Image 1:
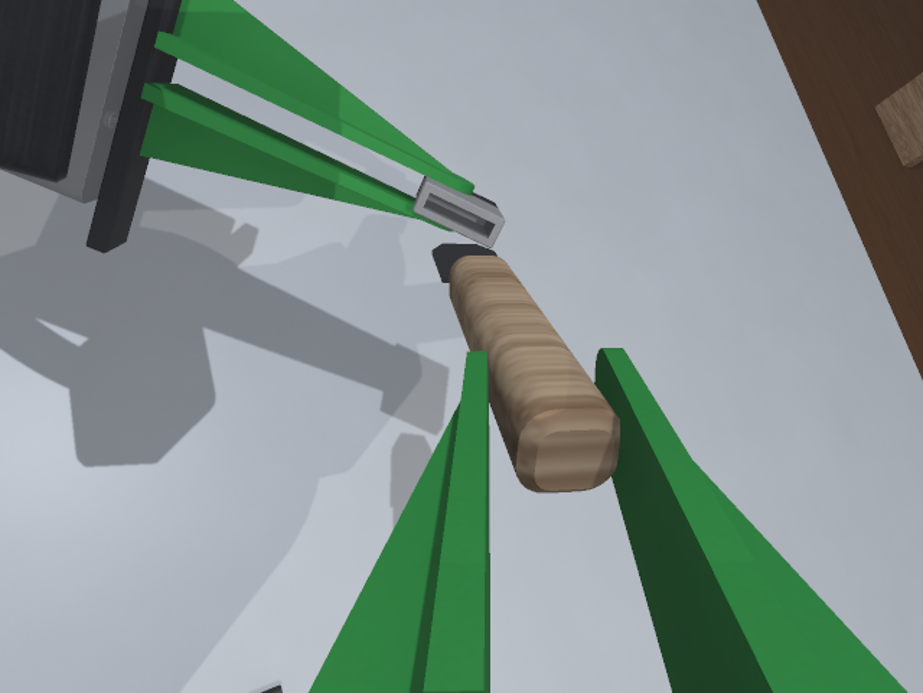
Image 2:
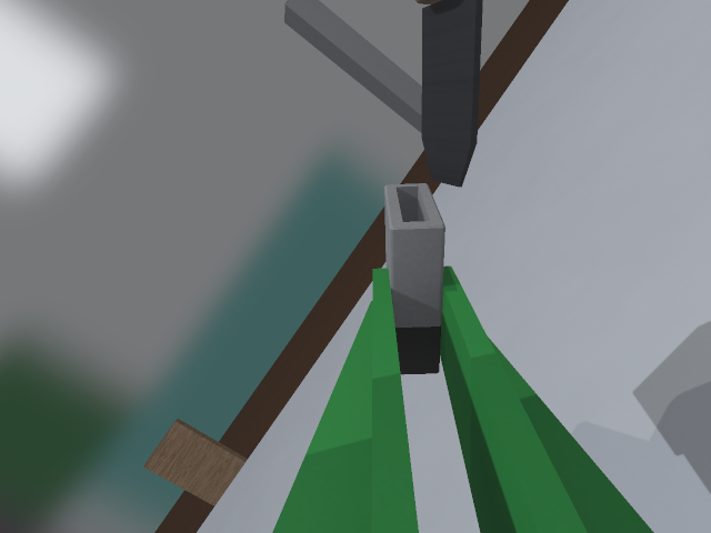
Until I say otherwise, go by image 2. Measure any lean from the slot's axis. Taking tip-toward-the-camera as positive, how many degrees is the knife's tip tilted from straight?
7 degrees
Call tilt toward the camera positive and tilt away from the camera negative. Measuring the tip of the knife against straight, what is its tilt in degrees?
+7°
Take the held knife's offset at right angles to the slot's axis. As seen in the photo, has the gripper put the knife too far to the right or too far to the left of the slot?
It has put it too far to the right.
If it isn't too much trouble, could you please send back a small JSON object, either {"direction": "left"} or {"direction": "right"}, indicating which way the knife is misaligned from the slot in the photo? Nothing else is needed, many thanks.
{"direction": "right"}
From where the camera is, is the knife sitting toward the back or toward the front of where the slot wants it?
back
